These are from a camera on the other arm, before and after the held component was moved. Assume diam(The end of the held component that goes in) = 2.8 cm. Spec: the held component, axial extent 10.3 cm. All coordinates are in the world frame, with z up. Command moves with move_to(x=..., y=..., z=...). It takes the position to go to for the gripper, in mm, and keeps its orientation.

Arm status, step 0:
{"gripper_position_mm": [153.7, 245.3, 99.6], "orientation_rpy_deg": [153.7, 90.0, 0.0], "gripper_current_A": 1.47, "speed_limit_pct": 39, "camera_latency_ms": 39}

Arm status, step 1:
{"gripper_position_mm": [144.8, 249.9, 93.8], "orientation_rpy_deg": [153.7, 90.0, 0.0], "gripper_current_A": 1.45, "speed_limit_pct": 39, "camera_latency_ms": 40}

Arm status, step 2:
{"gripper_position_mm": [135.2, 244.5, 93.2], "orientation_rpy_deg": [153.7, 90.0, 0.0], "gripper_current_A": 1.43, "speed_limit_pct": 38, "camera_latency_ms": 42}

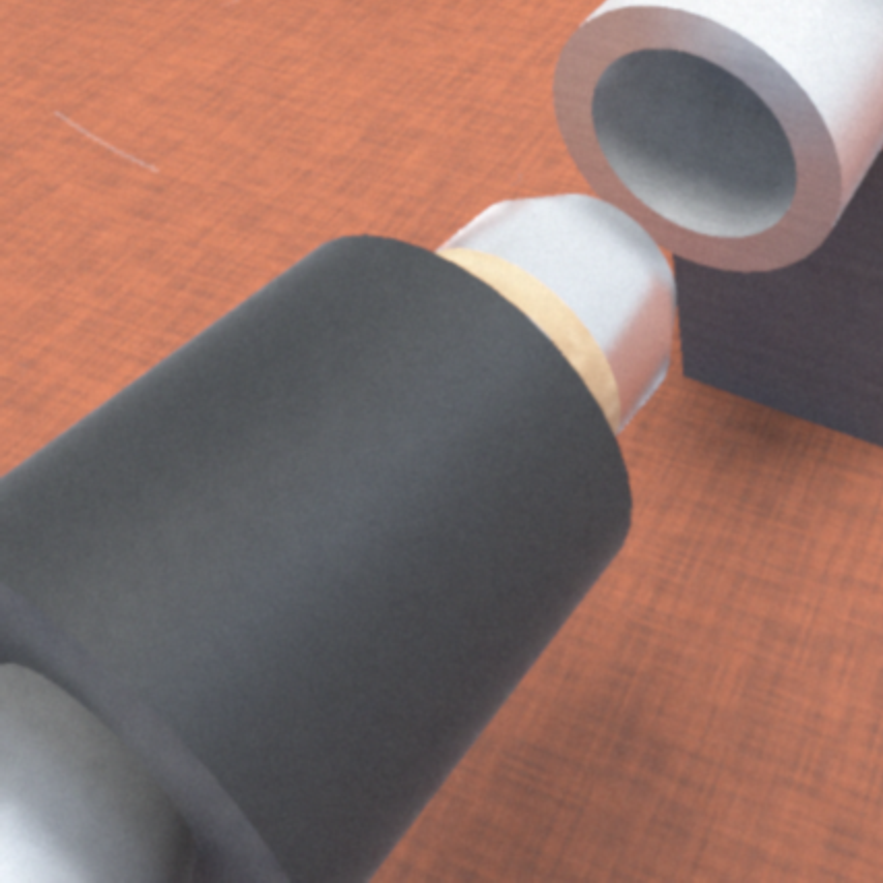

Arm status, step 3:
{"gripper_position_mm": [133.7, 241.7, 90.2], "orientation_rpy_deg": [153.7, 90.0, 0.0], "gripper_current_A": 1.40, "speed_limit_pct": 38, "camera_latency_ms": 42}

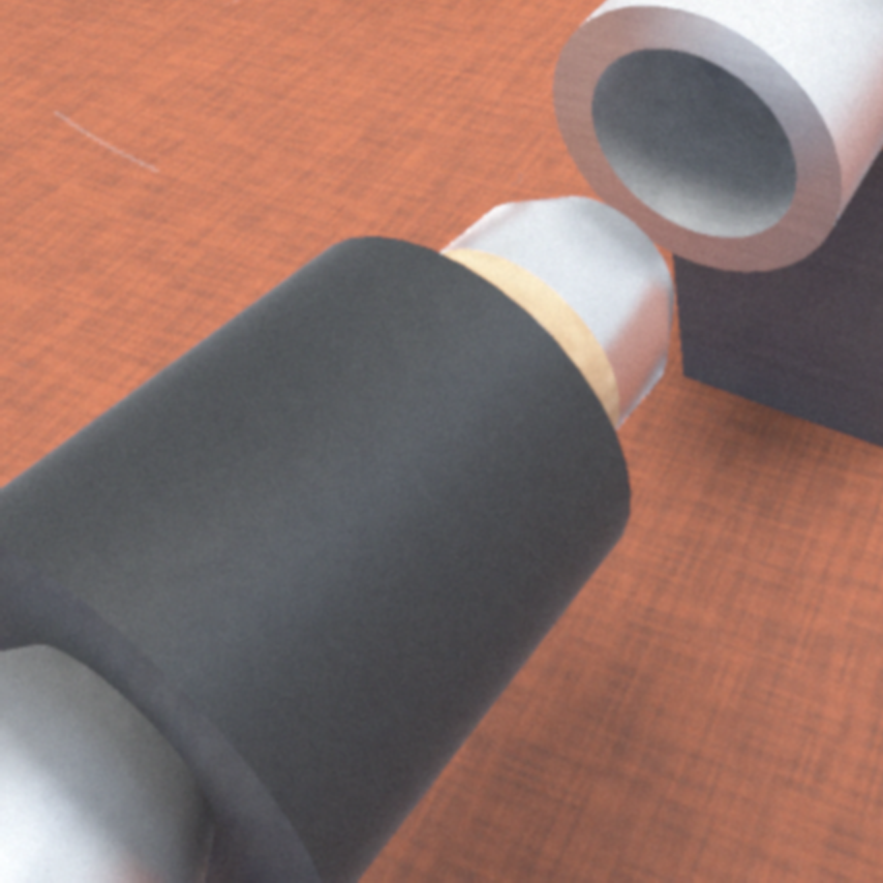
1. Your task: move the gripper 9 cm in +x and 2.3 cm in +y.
move_to(x=223.7, y=264.7, z=90.2)
